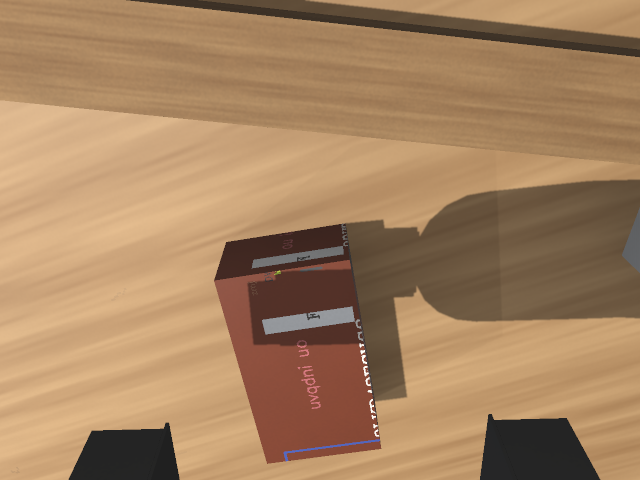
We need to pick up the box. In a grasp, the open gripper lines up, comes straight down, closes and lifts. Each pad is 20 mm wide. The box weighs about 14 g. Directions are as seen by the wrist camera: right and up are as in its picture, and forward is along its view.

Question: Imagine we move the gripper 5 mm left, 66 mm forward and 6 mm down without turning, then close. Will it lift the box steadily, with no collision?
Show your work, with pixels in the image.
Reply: Open fingertips: (213, 399) and (407, 394)
Their height above the table: 15 mm
Way in: clear.
The fingers overlap it by 8 mm from their tips.
Width at the pads: 38 mm
Once gripped, the pads press on it about 5° from head-on.
Weight: about 14 g
Center of mass: (305, 347), 16 mm horizontally from the middle of where it's gripped
The pads can hold that.
Answer: Yes

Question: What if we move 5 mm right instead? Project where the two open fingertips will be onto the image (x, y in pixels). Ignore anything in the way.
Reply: (203, 459) and (510, 452)
